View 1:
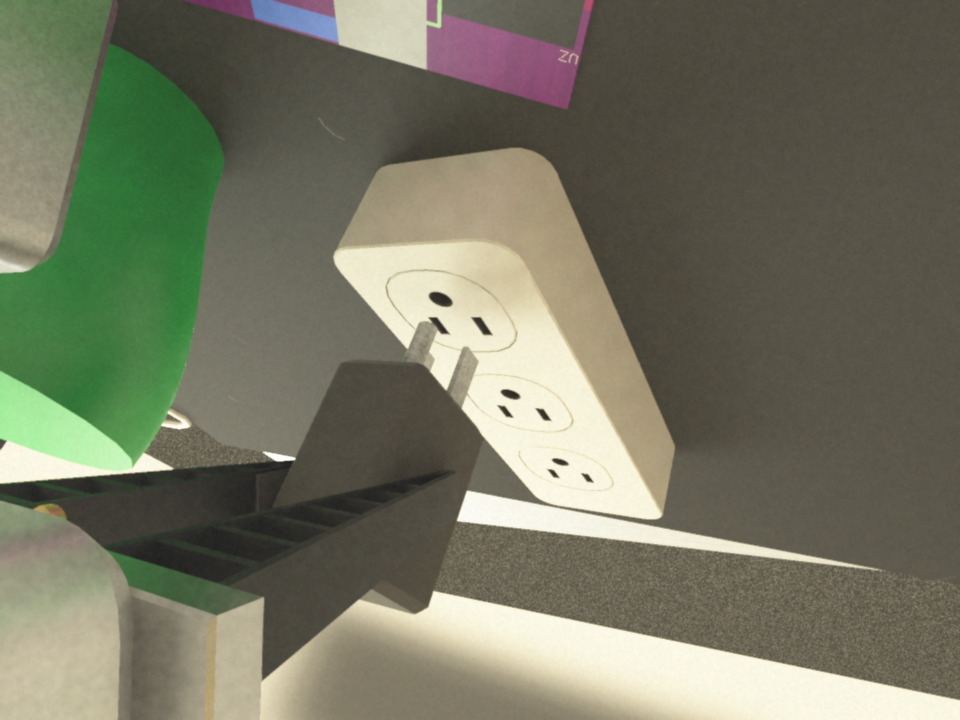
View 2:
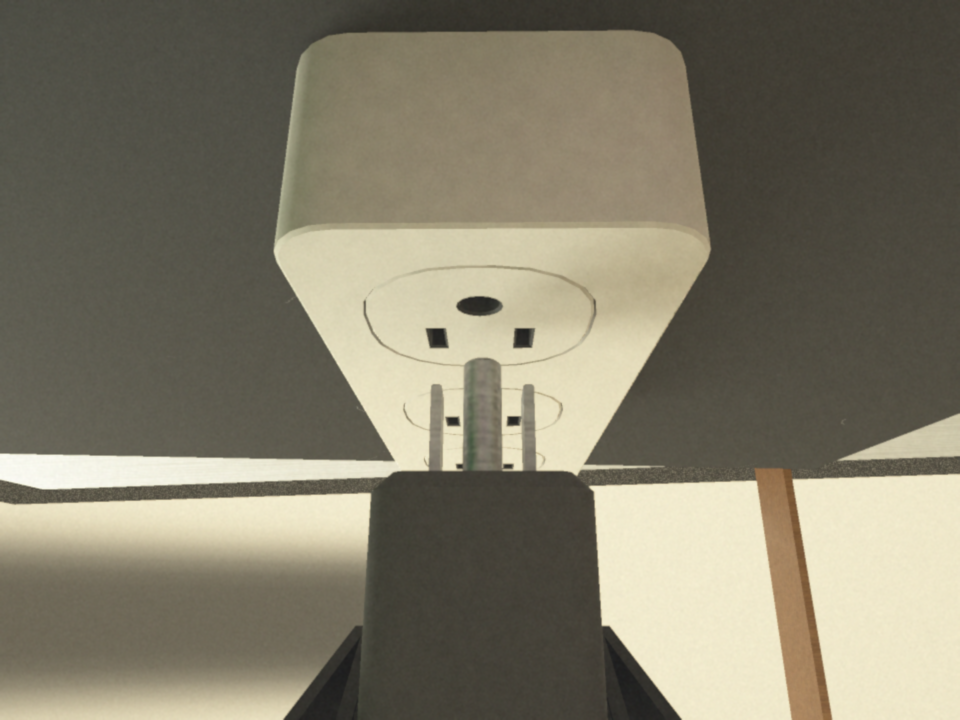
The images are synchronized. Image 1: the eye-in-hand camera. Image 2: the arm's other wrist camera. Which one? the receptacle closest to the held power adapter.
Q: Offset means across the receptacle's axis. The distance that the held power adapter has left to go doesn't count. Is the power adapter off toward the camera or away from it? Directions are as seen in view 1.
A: toward

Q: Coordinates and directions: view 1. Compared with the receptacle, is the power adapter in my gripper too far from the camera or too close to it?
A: It's too close to the camera.

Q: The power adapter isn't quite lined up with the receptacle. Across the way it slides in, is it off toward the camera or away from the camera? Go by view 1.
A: toward
